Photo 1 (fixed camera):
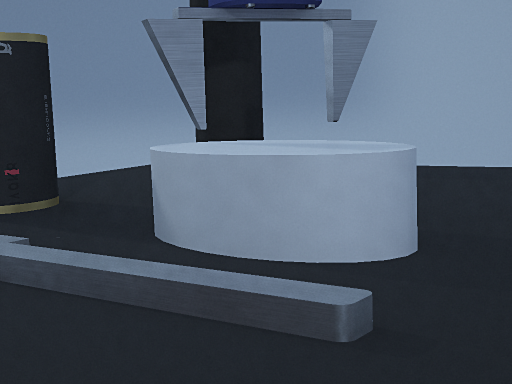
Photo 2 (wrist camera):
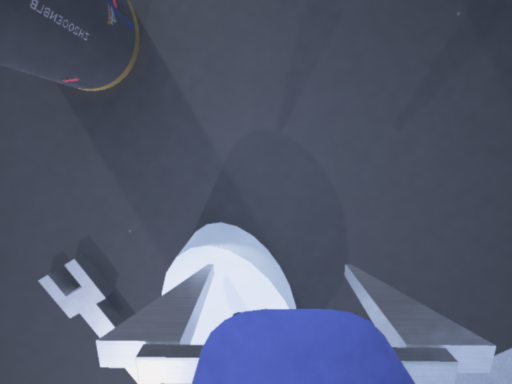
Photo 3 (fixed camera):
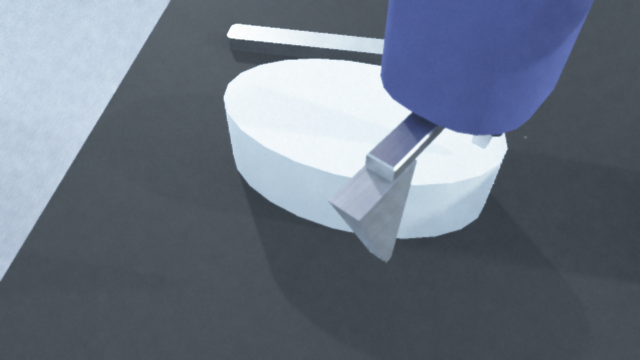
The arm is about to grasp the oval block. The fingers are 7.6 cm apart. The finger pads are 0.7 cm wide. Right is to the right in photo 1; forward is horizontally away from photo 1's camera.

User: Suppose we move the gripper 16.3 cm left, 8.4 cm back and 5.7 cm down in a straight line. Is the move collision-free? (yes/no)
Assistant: no
